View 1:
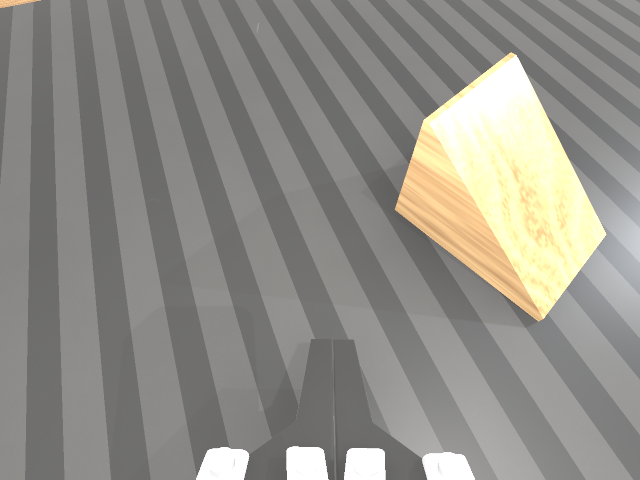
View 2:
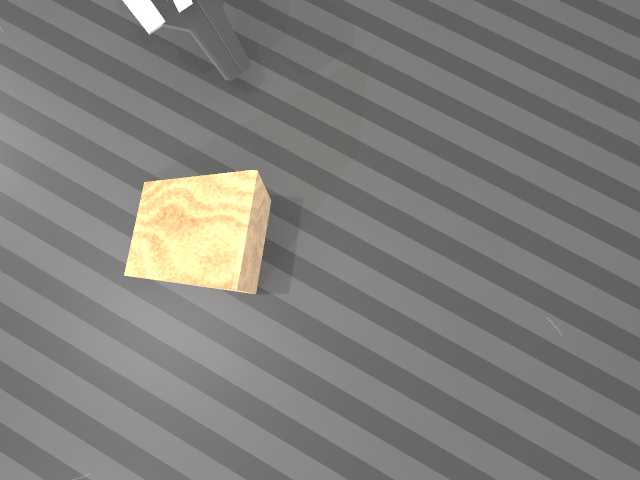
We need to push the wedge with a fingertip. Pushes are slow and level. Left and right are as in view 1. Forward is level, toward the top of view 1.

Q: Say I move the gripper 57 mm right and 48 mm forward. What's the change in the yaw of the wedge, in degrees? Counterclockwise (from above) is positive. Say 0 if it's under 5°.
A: 21

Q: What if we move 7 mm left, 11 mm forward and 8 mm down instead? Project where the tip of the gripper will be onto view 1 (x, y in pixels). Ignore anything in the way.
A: (310, 330)
